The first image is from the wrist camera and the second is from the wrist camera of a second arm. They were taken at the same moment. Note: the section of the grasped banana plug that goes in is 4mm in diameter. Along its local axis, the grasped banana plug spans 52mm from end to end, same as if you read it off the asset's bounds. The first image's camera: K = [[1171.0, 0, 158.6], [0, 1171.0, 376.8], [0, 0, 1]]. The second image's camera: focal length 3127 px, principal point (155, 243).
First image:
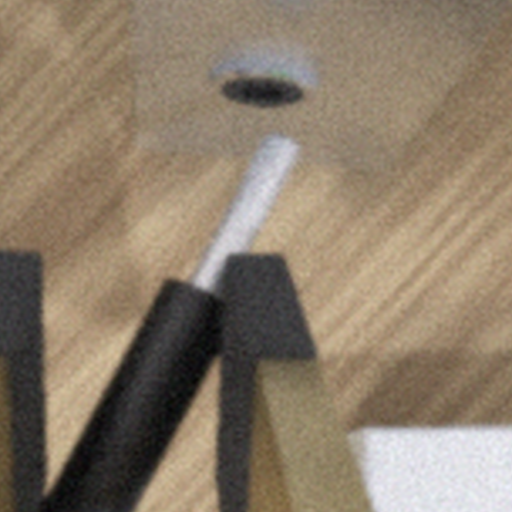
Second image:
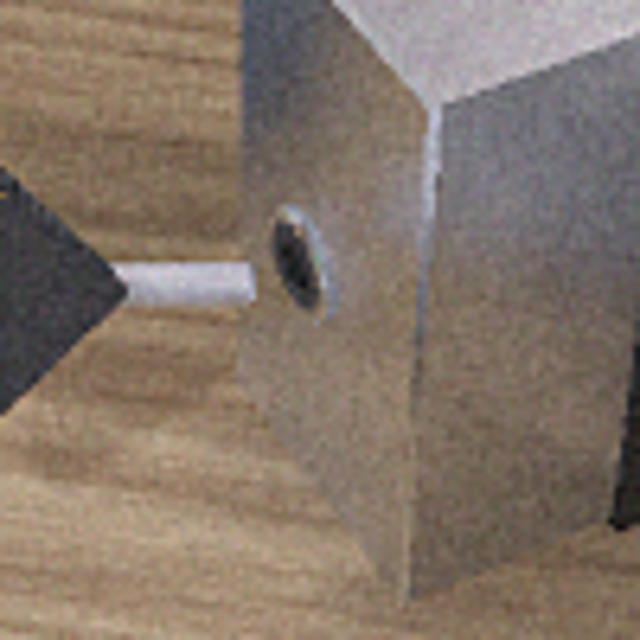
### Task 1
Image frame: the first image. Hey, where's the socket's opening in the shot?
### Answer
(262, 92)
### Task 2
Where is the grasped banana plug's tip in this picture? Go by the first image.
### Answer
(285, 141)
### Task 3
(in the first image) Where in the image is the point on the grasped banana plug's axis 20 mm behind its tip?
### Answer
(190, 317)
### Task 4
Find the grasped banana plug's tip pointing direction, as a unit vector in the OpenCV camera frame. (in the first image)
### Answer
[0.47, -0.87, 0.16]
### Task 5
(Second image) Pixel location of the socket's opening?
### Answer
(295, 266)
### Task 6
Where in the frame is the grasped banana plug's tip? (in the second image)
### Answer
(253, 283)
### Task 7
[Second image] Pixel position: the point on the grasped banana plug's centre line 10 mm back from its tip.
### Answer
(140, 285)
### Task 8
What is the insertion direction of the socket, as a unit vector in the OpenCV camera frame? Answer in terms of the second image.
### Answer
[0.89, -0.33, 0.32]
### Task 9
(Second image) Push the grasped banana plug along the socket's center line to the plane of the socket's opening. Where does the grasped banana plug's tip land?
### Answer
(308, 262)
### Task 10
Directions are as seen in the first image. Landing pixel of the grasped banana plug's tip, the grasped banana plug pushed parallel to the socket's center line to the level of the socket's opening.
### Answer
(289, 86)
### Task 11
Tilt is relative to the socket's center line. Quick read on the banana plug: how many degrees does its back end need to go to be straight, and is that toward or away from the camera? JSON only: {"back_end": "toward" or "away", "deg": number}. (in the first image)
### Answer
{"back_end": "away", "deg": 6}
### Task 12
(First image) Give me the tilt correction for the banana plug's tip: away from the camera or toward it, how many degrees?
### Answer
Toward the camera, 6°
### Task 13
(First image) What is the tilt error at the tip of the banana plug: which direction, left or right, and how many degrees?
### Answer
Right, 22°
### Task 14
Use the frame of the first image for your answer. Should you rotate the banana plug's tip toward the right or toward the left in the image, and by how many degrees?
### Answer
Toward the left, 22°
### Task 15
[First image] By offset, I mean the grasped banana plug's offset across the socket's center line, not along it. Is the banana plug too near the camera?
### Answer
Yes
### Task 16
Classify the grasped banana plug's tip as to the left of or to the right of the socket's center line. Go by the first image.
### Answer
right
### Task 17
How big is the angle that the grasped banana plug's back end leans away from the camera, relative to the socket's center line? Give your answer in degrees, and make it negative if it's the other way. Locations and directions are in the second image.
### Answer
+12
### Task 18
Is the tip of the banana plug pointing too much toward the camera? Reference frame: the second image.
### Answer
Yes
